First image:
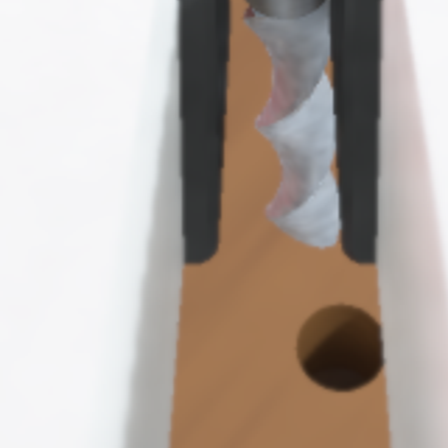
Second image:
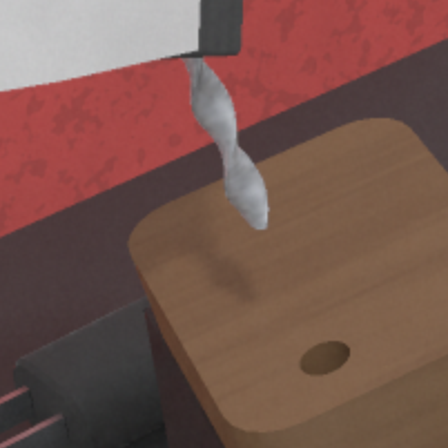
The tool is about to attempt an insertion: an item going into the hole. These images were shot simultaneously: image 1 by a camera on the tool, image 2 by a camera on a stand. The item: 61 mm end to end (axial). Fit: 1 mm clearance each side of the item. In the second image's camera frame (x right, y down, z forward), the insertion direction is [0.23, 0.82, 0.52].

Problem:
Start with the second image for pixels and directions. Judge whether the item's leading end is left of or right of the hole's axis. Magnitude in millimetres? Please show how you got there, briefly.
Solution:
Leading end at (257, 221), hole at (324, 358)
Gap along the axis ≈ 24.3 mm
Pushed straight in, it lands at (305, 354)
Its miss has a component of 16.9 px left
Scale that way ≈ 7.03 px/mm
Offset = 16.9 / 7.03 = 2.4 mm
Final answer: left, 2.4 mm
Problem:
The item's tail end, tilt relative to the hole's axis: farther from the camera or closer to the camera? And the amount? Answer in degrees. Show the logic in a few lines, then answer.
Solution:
Leading end at (257, 221)
20 mm back along its center line: (210, 103)
If it were straight, that would be at (215, 104)
The difference has a component of 2.0 px farther from the camera
At about 3.74 px/mm, that's 2.0 / 3.74 = 0.5 mm
Its tail end leans asin(0.5 / 20) = 1° that way, so its leading end points closer to the camera
Final answer: farther, 1°
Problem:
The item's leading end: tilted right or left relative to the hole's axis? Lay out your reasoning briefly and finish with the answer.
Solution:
Leading end at (257, 221)
20 mm back along its center line: (210, 103)
If it were straight, that would be at (215, 104)
The difference has a component of 4.1 px left
At about 7.47 px/mm, that's 4.1 / 7.47 = 0.5 mm
Its tail end leans asin(0.5 / 20) = 1° that way, so its leading end points right
Final answer: right
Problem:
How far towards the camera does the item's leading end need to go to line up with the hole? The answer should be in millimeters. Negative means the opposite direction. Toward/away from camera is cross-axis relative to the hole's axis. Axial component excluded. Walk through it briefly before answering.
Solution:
The second image: leading end at (257, 221), hole at (324, 358)
The first image: leading end at (303, 225), hole at (341, 347)
Let g be the gap along the axis, d the offset away from the second image's camera, and s the offset to the right in the second image
s ≈ -2.4 mm
In the second image it looks 21.0 mm out along the axis: 0.81 g + 0.59 d = 21.0
In the first image it looks -3.4 mm across the axis (right is positive): -0.75 d + 0.66 s = -3.4
Solving: g = 24.2 mm, d = 2.4 mm
Final answer: 2.4
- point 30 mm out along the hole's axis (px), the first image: (352, 192)
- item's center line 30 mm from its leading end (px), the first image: (288, 15)
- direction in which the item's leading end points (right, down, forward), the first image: [0.04, 0.56, 0.83]
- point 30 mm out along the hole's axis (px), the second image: (265, 191)
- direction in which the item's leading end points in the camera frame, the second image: [0.26, 0.83, 0.50]
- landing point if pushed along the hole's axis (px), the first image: (300, 346)
